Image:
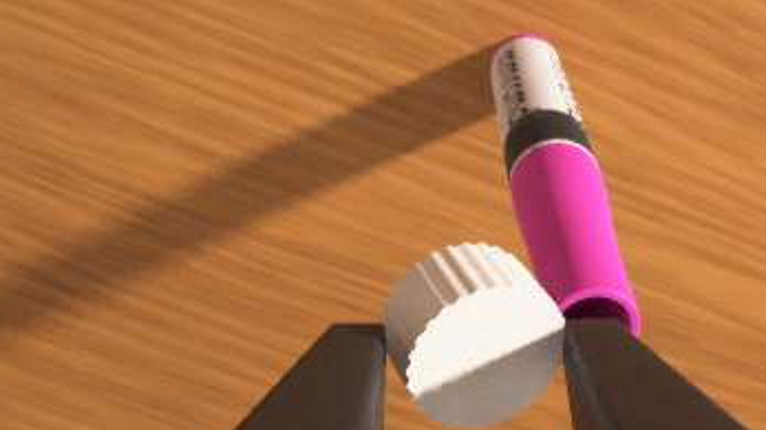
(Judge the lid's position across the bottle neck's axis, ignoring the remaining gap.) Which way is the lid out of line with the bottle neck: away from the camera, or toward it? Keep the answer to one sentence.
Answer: It is out of line toward the camera.
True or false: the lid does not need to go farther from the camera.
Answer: False
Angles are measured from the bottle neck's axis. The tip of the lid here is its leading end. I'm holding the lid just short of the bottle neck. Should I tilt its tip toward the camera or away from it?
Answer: Away from the camera.
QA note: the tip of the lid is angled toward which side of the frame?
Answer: Left
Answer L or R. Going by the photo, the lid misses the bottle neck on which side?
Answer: L
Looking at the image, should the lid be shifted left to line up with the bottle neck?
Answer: No
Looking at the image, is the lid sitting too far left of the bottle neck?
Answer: Yes
